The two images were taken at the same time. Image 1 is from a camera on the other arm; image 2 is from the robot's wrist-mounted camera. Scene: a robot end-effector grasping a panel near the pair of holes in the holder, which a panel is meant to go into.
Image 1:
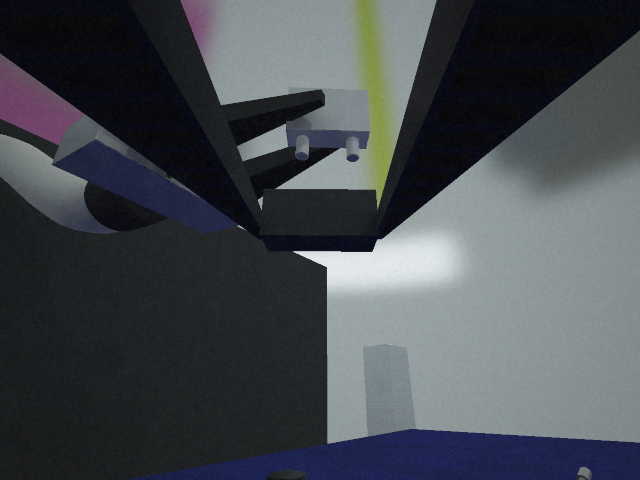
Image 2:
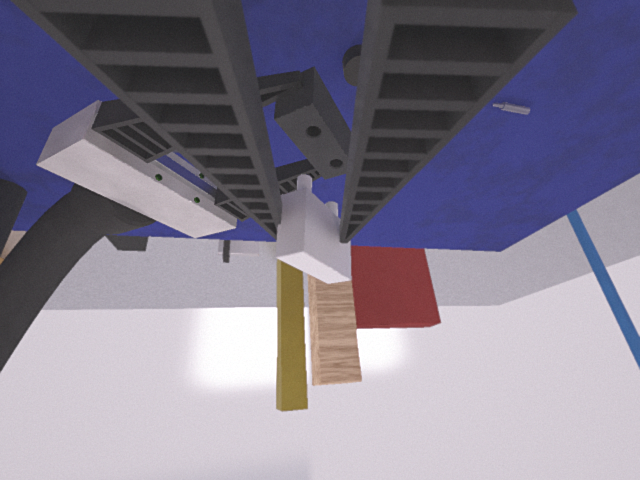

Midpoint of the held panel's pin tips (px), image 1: (327, 157)
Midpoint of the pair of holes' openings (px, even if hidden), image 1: (324, 202)
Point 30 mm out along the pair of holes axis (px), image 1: (325, 159)
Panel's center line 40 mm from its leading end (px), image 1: (327, 106)
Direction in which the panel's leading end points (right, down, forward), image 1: [-0.01, 0.93, -0.36]
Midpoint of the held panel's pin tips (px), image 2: (319, 191)
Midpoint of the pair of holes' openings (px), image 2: (325, 149)
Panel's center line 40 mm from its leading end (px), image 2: (317, 257)
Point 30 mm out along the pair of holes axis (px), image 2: (325, 192)
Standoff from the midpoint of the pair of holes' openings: 27.6 mm
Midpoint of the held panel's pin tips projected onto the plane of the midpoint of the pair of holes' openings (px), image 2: (320, 153)
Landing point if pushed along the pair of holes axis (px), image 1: (327, 198)

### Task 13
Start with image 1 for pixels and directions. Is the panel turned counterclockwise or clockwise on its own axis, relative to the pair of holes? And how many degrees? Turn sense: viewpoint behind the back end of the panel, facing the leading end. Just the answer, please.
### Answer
Counterclockwise, 2 degrees

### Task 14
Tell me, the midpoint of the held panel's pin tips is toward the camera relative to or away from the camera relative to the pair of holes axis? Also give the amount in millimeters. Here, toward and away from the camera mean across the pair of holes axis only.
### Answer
Toward, 4.7 mm

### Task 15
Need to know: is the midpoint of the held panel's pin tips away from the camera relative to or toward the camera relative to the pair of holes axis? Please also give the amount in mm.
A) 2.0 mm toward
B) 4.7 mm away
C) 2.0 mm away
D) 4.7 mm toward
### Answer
D

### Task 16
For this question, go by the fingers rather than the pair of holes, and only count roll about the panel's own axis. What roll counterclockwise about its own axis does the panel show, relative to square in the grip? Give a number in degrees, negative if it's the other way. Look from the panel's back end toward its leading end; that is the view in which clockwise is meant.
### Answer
30

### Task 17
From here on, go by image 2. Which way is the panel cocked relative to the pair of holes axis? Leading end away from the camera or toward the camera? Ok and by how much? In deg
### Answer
0 degrees

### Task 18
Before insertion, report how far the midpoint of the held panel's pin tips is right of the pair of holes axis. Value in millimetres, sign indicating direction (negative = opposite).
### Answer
-3.4

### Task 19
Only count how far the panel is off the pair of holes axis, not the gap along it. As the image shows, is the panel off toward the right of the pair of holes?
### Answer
No
